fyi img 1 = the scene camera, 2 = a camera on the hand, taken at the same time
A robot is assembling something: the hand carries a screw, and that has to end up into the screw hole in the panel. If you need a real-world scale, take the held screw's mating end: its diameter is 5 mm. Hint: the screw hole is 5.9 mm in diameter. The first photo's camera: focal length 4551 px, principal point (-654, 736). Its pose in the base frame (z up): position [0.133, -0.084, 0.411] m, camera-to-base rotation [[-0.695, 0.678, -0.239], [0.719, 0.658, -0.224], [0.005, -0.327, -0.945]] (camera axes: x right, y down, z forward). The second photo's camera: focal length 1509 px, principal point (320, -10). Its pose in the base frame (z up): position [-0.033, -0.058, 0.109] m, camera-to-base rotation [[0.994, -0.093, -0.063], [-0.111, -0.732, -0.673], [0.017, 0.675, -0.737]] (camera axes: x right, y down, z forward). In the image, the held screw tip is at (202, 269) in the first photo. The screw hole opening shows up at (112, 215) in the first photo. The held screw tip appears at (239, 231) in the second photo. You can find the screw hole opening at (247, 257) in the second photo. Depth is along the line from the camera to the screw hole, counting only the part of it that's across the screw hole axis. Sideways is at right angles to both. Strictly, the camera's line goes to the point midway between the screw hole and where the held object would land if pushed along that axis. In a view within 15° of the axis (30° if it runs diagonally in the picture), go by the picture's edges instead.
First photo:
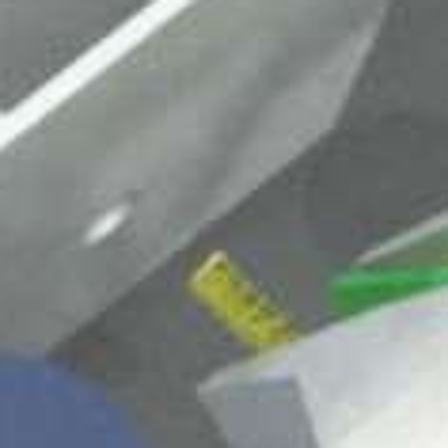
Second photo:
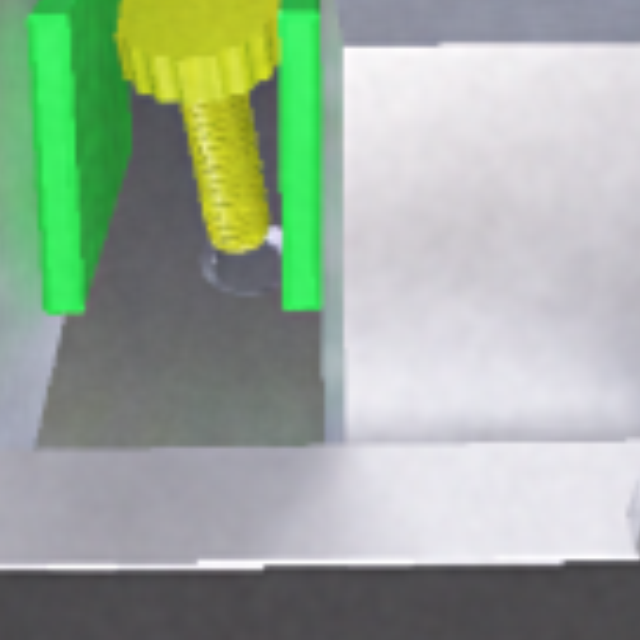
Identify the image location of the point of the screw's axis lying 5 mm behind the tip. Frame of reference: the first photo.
(242, 307)
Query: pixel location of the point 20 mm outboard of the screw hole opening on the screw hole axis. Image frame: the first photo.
(260, 369)
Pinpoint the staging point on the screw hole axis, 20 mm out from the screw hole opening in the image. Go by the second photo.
(239, 94)
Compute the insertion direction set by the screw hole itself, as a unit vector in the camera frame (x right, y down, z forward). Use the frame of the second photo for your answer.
[0.00, 0.74, 0.68]
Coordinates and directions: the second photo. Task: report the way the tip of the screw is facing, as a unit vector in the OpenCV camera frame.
[0.11, 0.81, 0.57]
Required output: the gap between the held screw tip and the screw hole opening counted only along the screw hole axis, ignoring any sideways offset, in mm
10.5
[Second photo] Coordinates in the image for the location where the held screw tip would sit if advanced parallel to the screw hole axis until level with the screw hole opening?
(244, 312)
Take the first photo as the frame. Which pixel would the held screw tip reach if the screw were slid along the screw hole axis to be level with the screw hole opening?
(123, 187)
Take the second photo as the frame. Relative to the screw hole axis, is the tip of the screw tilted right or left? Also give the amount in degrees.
6 deg right
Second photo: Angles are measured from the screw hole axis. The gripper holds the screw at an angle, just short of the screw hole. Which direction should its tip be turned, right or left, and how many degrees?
Left, 6 degrees
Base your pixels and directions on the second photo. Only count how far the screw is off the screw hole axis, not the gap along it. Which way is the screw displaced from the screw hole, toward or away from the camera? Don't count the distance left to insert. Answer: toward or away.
toward
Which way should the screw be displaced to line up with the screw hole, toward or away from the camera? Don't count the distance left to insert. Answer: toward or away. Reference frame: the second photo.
away
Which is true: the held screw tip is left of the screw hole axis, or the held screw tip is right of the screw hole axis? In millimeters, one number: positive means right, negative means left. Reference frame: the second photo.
-0.5
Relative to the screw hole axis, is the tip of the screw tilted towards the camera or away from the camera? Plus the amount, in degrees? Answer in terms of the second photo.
8 deg towards
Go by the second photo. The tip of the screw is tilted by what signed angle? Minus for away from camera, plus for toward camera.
+8°
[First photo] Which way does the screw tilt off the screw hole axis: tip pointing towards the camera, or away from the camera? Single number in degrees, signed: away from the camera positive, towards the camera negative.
-9
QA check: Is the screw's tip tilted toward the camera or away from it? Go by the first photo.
The tip is tilted 9° toward the camera.
